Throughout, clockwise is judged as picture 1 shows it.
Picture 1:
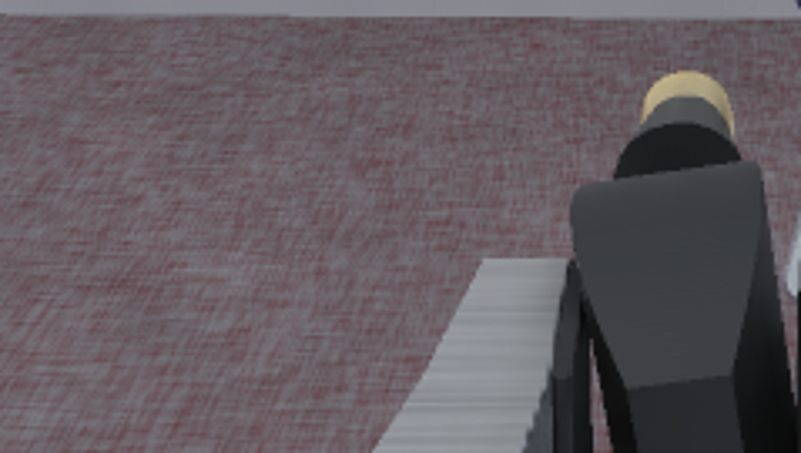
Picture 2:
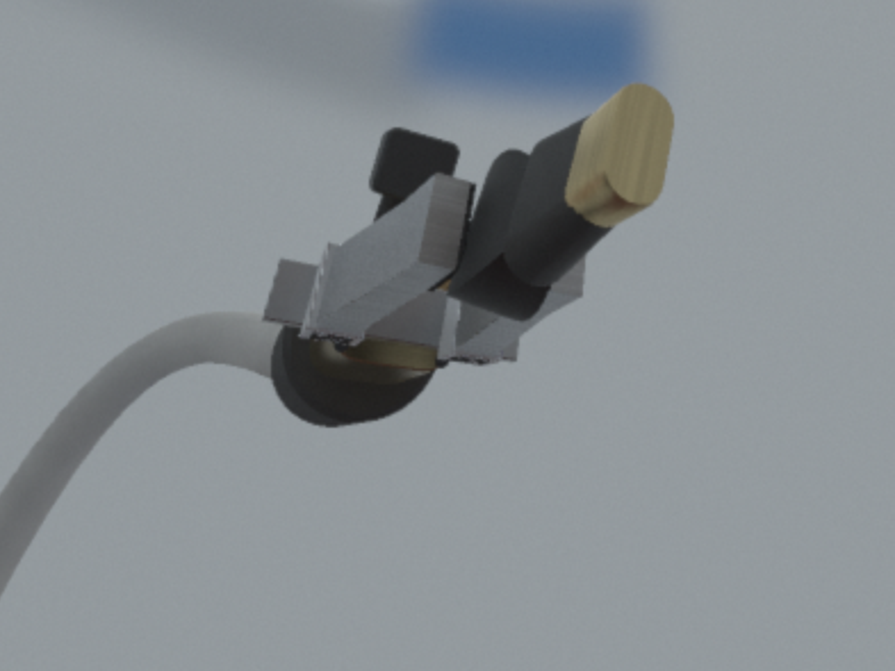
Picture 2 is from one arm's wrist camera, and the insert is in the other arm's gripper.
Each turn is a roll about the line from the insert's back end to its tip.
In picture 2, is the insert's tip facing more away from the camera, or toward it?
Toward

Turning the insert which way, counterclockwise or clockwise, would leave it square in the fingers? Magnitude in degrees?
Clockwise, 8°
